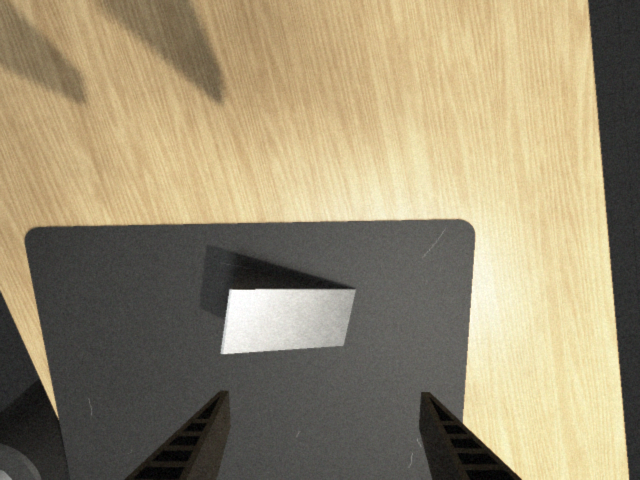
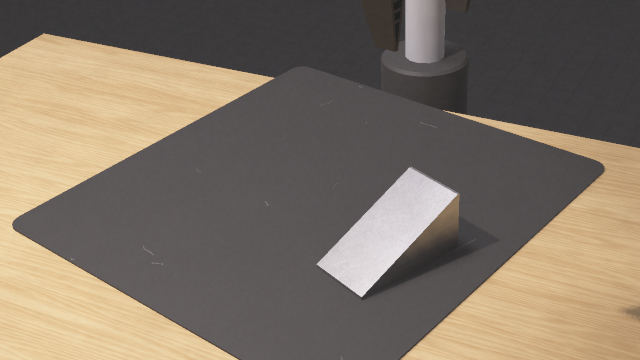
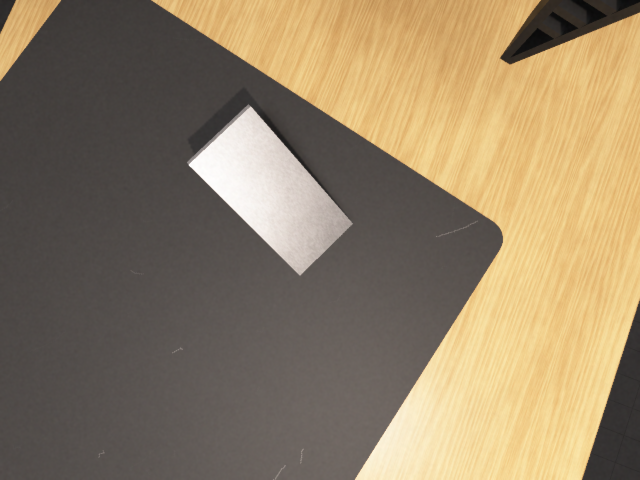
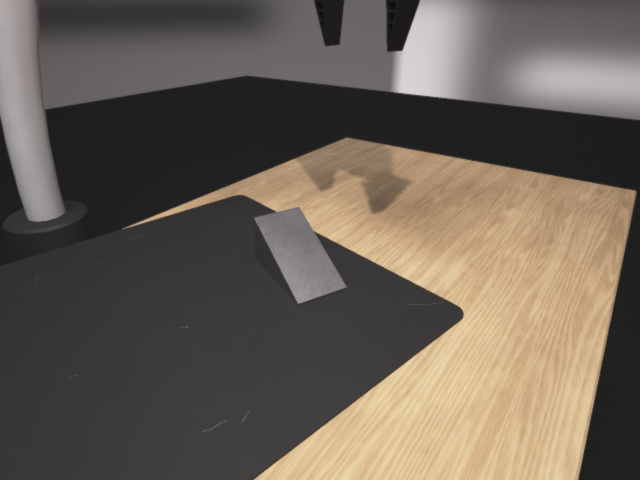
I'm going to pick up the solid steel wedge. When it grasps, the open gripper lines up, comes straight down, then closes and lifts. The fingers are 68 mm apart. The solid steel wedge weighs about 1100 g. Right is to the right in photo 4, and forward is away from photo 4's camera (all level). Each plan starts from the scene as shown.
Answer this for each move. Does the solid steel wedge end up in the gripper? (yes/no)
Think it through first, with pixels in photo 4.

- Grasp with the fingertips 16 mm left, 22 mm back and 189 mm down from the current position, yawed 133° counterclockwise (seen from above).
Open fingertips: [336, 279] and [341, 243]
Their height above the table: 21 mm
Way in: clear.
Between the pads: nothing. They close 6 mm short of it.
Answer: no

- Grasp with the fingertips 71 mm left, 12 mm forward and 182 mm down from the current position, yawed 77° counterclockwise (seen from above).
Open fingertips: [253, 245] and [313, 230]
Their height above the table: 28 mm
Way in: clear.
The fingers overlap it by 18 mm from their tips.
Width at the pads: 52 mm
Once gripped, the pads press on it head-on.
Weight: about 1100 g
Center of mass: [292, 253], 15 mm horizontally from the middle of where it's gripped
The pads can hold that.
Answer: yes
